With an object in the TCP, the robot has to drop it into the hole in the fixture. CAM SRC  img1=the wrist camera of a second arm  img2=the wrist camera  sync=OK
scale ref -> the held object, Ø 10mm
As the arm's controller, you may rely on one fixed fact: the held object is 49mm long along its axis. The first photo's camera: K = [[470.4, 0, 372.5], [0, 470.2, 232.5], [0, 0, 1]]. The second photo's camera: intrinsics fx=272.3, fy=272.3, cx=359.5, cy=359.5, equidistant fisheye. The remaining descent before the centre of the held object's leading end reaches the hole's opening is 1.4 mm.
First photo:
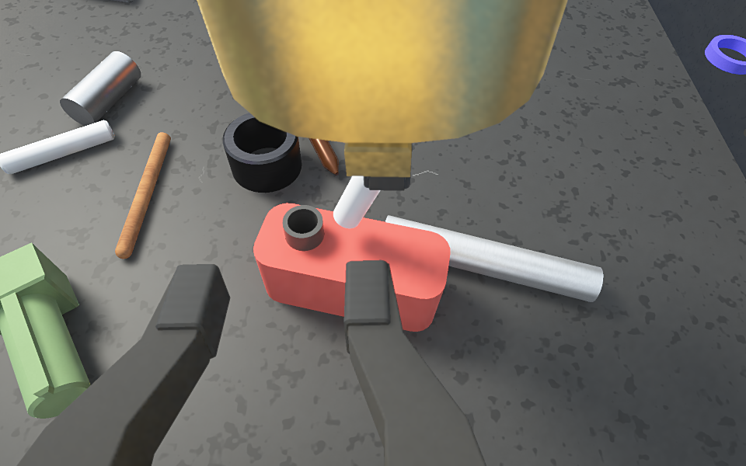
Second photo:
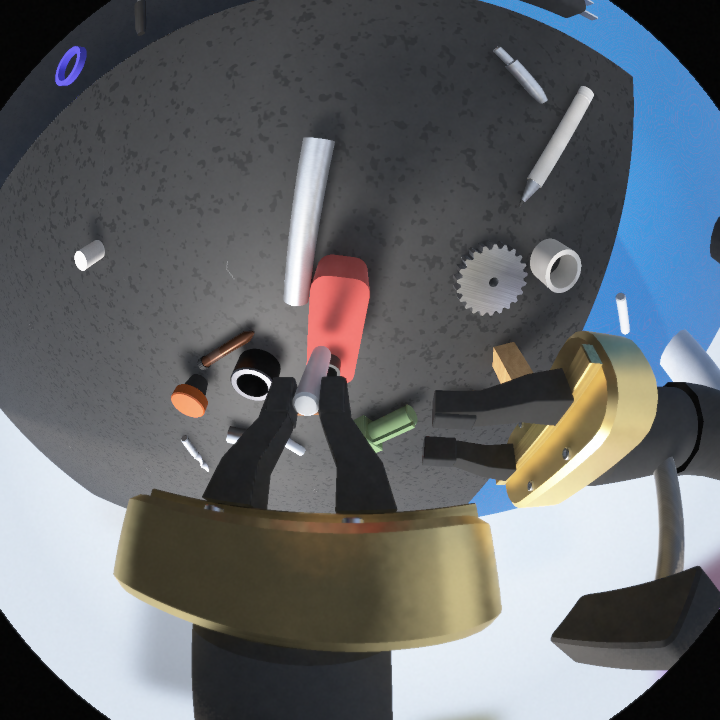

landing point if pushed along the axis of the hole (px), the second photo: (321, 352)
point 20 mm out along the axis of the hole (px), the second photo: (324, 401)
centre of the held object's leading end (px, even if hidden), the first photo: (345, 218)
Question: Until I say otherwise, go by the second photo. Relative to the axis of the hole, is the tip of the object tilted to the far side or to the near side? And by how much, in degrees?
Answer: 18.5° to the far side
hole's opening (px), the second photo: (327, 373)
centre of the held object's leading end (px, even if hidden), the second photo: (321, 354)
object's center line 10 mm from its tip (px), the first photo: (355, 202)
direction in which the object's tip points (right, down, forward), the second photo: [-0.01, -0.39, 0.92]
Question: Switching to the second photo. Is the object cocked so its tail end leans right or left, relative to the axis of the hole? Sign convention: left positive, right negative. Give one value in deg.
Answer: 3.4
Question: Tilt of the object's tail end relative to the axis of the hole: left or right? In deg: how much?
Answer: 3.4° left
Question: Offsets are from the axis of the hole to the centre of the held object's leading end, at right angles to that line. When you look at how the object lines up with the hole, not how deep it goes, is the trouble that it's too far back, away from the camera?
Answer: No
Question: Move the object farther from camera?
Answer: Yes
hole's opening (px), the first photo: (302, 221)
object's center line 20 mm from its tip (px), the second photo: (316, 370)
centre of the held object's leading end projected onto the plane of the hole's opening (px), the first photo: (346, 220)
